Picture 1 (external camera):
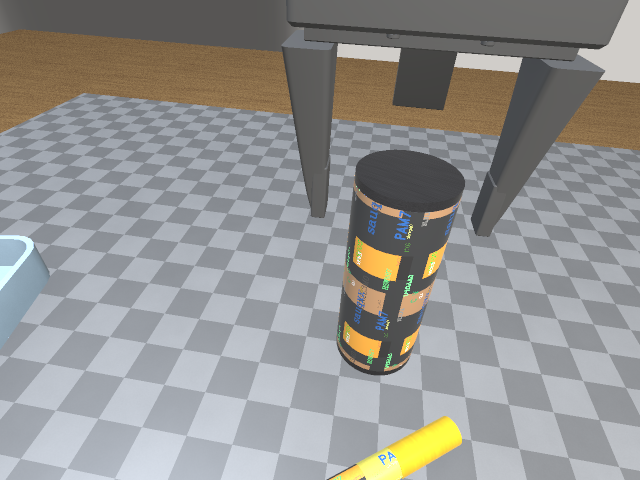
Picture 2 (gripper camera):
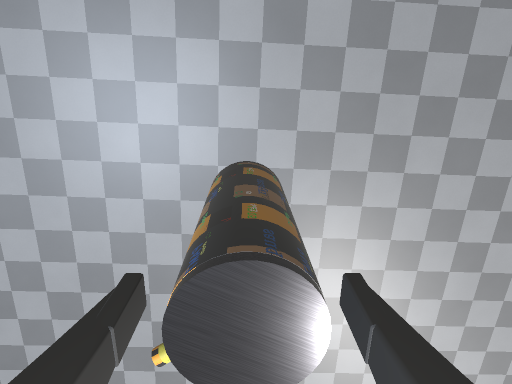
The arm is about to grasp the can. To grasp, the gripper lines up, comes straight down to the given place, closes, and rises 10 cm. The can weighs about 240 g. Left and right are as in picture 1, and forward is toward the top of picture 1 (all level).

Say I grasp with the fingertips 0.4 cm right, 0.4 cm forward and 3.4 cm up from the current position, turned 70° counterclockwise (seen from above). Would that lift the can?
No.
